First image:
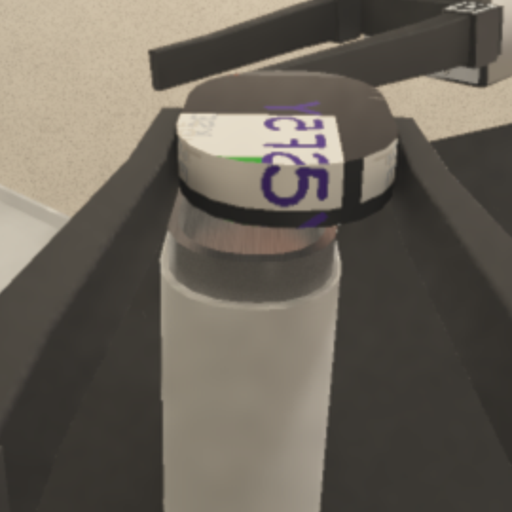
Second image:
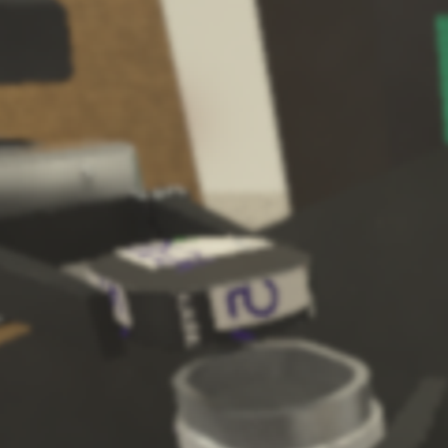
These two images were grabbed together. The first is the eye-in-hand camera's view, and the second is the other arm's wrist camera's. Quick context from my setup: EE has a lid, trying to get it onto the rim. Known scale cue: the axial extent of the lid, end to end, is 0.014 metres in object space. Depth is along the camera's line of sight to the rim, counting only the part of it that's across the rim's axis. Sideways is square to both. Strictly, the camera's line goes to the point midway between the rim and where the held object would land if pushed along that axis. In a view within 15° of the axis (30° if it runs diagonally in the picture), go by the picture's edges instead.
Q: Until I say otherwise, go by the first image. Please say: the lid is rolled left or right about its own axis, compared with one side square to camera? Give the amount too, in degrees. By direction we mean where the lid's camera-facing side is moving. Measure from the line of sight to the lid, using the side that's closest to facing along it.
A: 1° right
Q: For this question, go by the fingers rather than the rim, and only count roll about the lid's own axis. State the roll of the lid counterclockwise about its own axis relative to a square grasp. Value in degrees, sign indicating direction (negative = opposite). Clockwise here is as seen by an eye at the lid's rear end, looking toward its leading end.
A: 0
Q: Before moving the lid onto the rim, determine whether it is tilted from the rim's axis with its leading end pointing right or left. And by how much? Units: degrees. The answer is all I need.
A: 1° right
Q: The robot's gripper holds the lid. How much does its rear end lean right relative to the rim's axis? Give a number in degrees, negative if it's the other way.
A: -1
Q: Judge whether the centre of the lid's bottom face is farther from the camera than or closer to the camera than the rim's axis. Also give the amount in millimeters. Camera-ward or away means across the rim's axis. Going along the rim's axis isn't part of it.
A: 13 mm closer
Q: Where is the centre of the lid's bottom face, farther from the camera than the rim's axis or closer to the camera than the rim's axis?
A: Closer
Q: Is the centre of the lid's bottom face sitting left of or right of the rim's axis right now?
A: Right
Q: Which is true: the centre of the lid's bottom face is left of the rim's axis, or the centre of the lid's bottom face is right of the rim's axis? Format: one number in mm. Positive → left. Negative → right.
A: -8
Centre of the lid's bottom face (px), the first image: (285, 164)
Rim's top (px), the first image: (252, 204)
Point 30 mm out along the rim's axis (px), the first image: (256, 93)
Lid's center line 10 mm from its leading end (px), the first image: (286, 124)
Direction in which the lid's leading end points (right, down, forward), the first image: [0.00, 0.93, 0.36]
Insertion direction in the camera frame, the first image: [-0.03, 0.93, 0.36]
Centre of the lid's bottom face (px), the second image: (209, 312)
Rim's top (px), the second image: (270, 375)
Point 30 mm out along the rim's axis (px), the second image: (249, 265)
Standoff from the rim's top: 17 mm
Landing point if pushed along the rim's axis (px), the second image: (222, 371)
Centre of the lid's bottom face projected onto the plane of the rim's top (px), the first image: (281, 229)
